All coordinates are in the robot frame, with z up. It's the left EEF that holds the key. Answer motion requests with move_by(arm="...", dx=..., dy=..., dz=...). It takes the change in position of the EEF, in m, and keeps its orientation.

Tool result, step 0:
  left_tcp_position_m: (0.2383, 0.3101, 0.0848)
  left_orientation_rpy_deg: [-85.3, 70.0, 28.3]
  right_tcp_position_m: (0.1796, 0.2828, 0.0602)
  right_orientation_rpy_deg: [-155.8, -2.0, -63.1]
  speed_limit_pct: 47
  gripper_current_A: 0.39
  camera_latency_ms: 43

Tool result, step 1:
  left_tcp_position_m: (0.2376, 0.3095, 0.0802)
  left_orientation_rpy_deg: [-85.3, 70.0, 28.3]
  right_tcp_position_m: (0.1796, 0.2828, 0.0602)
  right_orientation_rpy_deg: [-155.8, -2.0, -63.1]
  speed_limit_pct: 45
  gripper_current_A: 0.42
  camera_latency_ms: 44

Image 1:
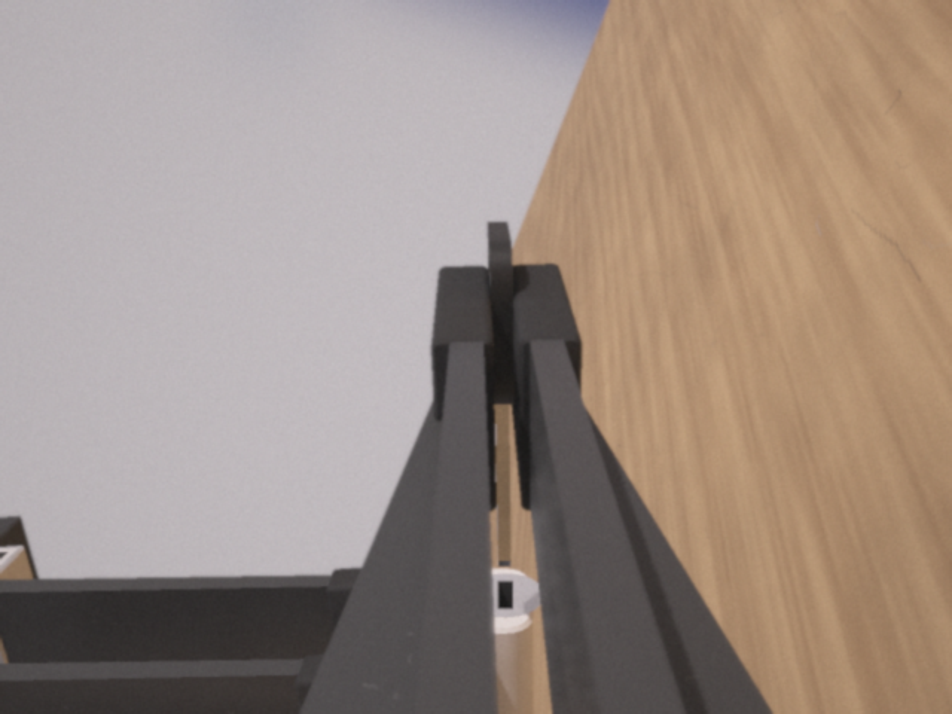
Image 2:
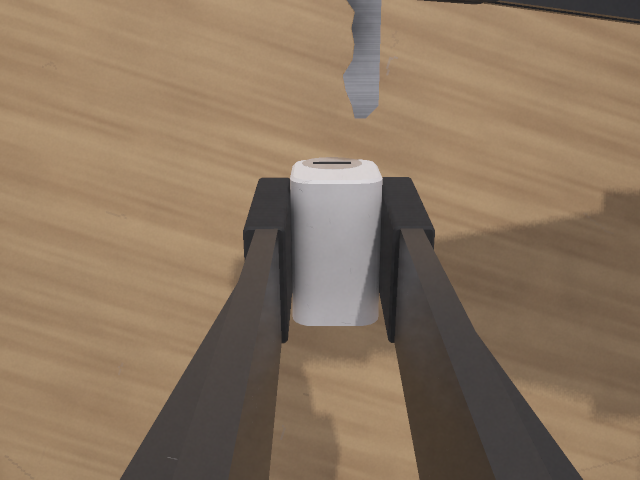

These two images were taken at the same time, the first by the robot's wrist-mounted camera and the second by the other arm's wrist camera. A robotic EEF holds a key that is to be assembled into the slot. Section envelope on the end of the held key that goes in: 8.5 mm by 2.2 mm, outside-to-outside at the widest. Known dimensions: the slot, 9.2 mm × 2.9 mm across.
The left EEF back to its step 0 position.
move_by(arm="left", dx=0.0007, dy=0.0006, dz=0.0046)
